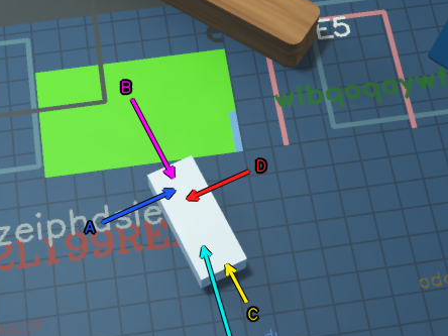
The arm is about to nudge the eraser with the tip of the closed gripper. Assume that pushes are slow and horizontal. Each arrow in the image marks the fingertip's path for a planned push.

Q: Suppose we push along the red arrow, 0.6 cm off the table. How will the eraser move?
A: It slides, and turns counterclockwise by about 30° (seen from above).
